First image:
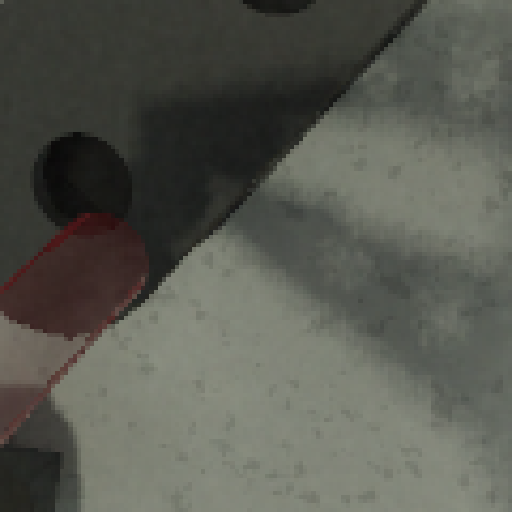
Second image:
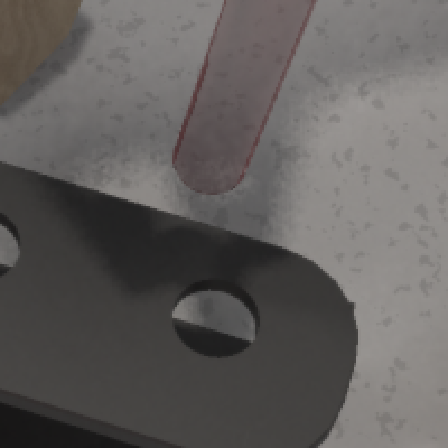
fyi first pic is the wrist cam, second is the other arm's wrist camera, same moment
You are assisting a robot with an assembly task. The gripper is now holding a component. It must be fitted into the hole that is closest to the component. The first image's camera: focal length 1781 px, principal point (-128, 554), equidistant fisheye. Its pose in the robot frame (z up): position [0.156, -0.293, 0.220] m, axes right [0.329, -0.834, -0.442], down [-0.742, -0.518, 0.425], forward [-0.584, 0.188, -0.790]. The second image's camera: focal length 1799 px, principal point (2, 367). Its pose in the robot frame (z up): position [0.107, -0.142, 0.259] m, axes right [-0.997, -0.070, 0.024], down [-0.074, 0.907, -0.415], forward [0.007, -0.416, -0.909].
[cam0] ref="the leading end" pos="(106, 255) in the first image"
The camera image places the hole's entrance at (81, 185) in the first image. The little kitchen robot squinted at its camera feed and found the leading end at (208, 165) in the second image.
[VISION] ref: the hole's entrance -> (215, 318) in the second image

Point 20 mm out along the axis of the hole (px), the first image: (16, 232)
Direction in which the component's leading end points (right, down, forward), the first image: [0.45, -0.49, 0.75]
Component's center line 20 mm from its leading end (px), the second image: (241, 77)
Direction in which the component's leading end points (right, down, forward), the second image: [-0.09, 0.43, 0.90]
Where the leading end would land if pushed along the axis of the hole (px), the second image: (187, 251)
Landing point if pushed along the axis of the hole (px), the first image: (175, 196)
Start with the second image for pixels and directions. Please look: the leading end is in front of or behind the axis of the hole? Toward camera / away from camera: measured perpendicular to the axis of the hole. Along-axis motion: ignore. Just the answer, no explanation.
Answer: Behind
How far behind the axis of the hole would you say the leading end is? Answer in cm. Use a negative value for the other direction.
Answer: 0.91
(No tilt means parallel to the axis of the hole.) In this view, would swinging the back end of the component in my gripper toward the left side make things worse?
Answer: No
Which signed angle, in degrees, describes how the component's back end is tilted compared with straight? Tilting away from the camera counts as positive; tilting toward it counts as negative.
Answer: +2°
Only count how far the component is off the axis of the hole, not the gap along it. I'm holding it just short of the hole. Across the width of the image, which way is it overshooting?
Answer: To the left.
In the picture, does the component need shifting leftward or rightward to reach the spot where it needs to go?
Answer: It needs shifting rightward.
